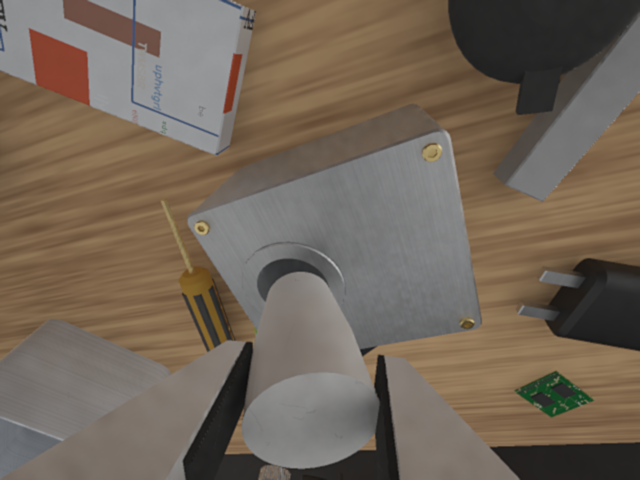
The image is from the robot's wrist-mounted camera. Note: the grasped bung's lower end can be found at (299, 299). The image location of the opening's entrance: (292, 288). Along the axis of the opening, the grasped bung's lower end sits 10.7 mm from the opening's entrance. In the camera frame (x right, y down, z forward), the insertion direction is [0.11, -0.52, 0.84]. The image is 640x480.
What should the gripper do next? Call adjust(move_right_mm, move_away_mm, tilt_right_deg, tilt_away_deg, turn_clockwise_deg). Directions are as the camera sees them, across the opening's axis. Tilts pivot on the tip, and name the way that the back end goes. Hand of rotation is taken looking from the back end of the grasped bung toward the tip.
adjust(-3.3, 5.6, -12, 10, 0)
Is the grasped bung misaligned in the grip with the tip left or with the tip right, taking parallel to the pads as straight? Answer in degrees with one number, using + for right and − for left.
-14
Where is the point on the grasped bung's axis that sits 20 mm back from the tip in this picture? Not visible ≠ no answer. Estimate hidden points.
(304, 341)
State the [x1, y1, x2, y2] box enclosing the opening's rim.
[257, 258, 329, 315]
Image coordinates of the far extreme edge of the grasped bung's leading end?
(293, 325)
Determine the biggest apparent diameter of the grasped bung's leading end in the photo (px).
63
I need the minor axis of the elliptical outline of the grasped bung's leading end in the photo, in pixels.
53
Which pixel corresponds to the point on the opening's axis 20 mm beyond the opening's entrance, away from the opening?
(280, 329)
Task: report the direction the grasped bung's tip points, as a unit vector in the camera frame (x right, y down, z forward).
[-0.13, -0.42, 0.90]
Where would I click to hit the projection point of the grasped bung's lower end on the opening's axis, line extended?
(286, 308)
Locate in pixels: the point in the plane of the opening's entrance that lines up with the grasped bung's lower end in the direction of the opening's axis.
(304, 279)
